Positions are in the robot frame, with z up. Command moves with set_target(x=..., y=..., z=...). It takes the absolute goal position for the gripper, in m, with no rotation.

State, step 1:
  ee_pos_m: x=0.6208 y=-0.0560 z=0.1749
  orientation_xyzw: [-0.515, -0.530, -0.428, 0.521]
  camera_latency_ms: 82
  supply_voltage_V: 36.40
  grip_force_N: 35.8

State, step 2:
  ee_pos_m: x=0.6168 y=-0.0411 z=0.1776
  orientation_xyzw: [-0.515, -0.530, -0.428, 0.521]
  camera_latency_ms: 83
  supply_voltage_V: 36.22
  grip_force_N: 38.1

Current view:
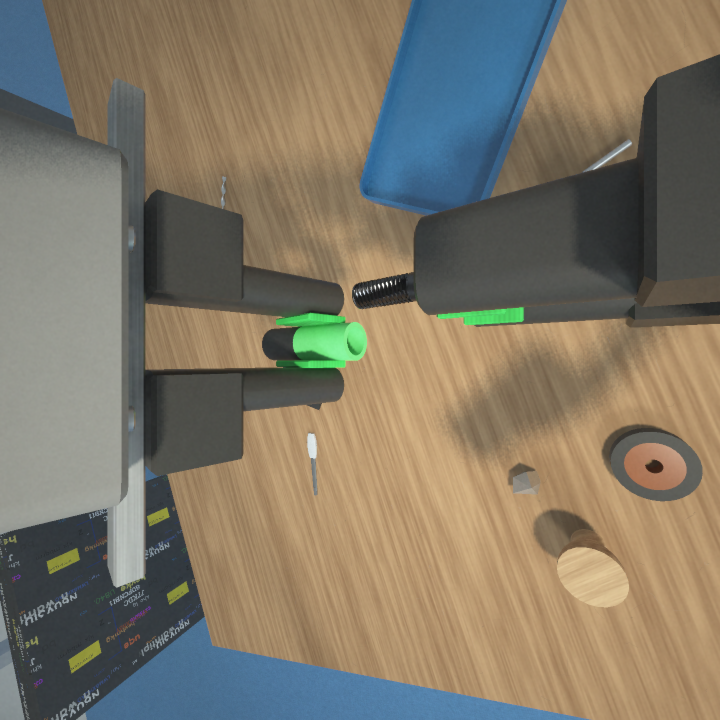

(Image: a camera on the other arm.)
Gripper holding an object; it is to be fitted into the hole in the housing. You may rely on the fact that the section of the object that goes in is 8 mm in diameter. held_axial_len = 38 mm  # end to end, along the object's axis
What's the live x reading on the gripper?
0.6168

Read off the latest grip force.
38.1 N

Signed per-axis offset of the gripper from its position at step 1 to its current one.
x=-0.0040 y=0.0149 z=0.0027
